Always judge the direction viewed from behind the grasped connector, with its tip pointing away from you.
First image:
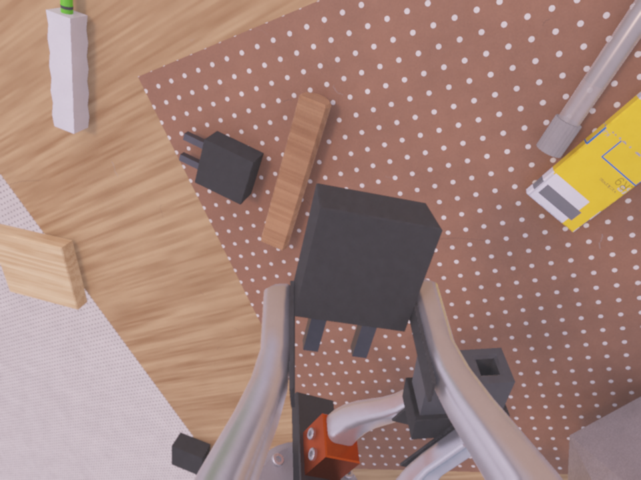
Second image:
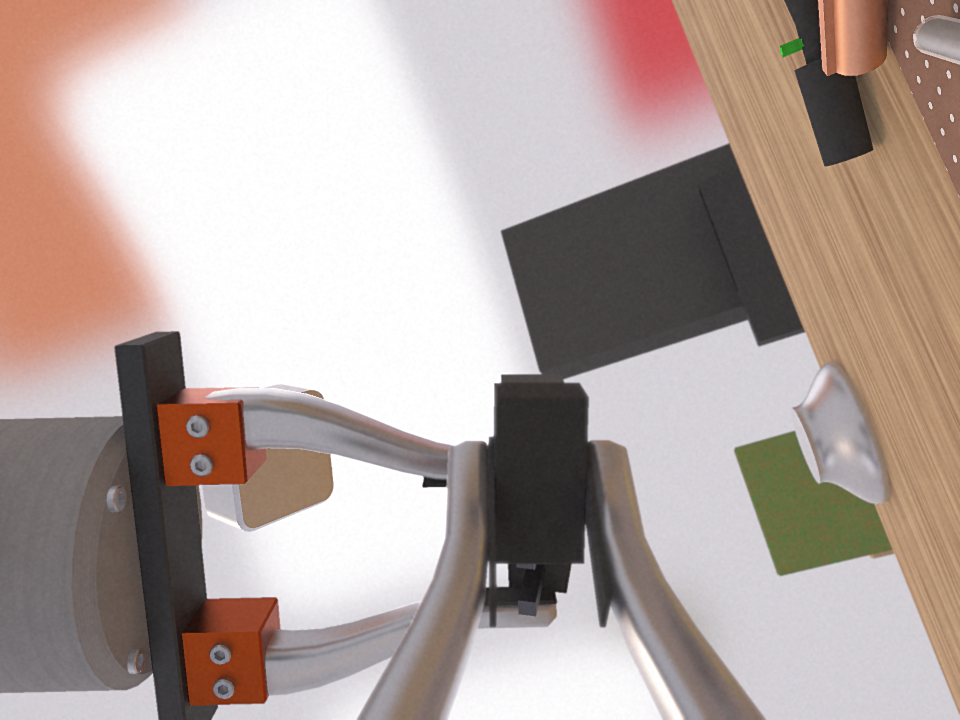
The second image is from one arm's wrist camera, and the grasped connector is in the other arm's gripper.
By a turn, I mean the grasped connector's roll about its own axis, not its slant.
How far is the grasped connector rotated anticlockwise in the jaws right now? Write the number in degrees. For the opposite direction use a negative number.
2
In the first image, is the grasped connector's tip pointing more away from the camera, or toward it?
Away
